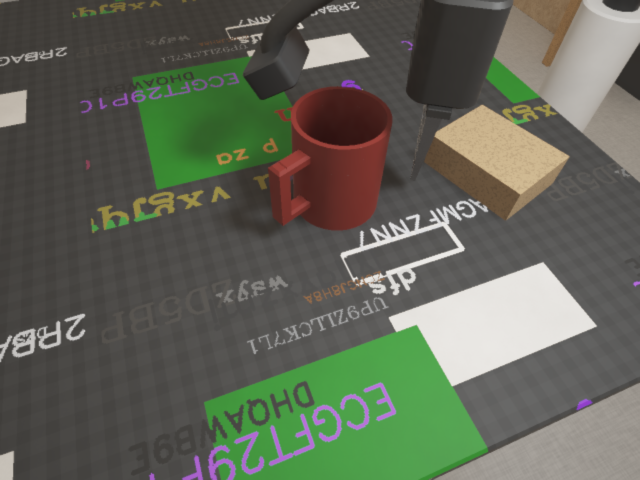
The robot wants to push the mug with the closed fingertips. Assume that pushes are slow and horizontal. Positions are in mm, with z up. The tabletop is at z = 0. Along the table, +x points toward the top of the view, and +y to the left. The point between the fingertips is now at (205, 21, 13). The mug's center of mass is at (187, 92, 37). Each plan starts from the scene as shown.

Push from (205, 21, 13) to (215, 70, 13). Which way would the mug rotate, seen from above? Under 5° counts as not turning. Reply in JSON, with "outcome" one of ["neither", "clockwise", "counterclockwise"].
{"outcome": "counterclockwise"}

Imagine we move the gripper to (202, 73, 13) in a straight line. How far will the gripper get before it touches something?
About 24 mm

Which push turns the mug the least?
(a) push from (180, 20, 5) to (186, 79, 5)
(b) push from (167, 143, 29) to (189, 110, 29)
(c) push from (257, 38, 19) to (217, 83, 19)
(a)

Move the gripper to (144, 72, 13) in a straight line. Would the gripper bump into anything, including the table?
Yes

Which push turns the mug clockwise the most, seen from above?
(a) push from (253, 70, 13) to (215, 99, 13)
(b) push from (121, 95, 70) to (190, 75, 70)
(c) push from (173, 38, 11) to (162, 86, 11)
(c)

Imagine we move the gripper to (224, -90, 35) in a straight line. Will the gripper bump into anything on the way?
Yes
